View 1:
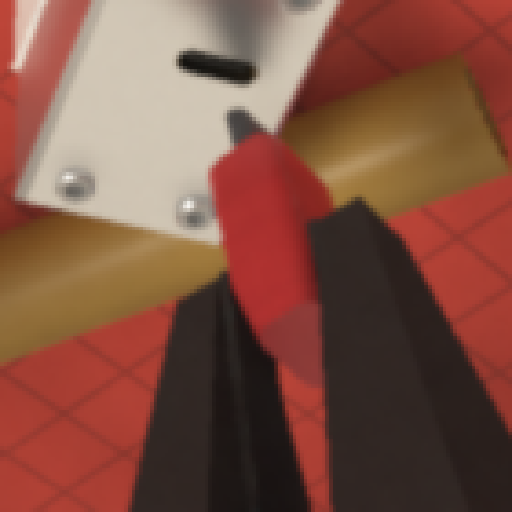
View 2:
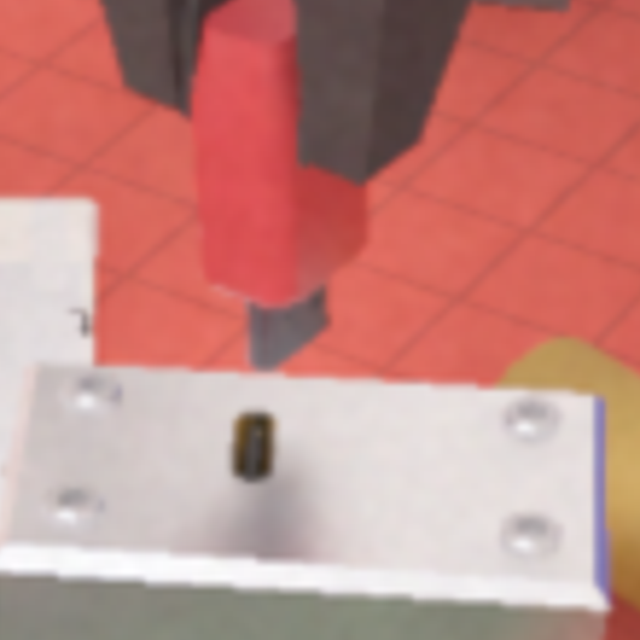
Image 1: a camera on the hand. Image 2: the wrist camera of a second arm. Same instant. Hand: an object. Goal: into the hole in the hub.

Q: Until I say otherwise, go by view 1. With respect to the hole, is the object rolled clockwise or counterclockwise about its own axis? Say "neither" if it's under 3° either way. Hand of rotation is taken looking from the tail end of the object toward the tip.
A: clockwise

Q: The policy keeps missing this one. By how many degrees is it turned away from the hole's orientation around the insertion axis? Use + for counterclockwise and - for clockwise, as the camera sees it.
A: -33°
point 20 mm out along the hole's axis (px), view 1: (238, 218)
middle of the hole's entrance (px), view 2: (253, 445)

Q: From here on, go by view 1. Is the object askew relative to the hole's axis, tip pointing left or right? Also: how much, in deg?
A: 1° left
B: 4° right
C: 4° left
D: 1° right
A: C

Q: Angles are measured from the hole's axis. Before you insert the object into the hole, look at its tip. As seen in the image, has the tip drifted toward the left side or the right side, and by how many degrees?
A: The left side, 4 degrees

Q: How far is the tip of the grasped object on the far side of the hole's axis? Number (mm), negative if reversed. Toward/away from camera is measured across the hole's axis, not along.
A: 4

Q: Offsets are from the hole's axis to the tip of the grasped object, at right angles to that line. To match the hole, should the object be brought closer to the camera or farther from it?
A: Closer
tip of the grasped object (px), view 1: (254, 132)

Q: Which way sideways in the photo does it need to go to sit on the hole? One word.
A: left

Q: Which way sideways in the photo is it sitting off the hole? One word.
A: right
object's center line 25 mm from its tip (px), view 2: (275, 31)

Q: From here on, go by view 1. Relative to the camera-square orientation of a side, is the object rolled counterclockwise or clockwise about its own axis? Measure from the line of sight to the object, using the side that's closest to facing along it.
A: counterclockwise
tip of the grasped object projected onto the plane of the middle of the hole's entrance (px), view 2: (285, 413)
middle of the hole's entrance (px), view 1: (217, 67)
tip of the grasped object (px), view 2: (289, 347)
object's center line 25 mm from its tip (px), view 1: (309, 329)
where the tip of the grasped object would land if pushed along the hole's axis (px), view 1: (247, 91)

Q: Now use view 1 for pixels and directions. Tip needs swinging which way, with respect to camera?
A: Toward the camera.

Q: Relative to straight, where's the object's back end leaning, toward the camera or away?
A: It's leaning toward the camera.
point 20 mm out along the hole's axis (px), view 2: (266, 207)

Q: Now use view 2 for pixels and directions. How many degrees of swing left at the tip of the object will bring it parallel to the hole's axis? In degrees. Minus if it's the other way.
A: 5

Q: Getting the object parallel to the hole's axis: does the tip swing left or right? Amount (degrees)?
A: left, 5°
